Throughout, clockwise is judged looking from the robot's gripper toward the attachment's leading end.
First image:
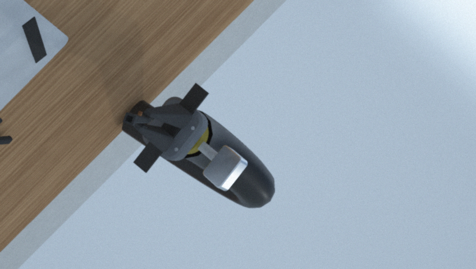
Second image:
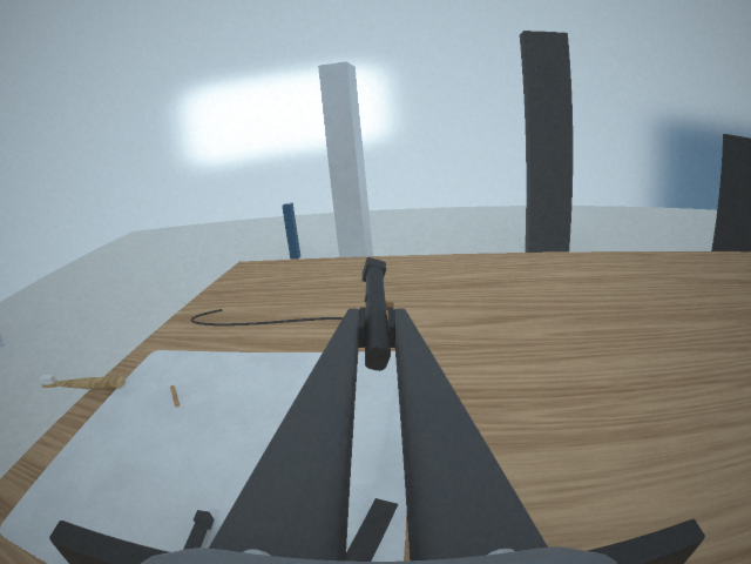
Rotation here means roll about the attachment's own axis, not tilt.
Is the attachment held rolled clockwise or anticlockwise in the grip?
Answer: clockwise

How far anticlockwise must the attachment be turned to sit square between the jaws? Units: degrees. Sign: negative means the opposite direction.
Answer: 17
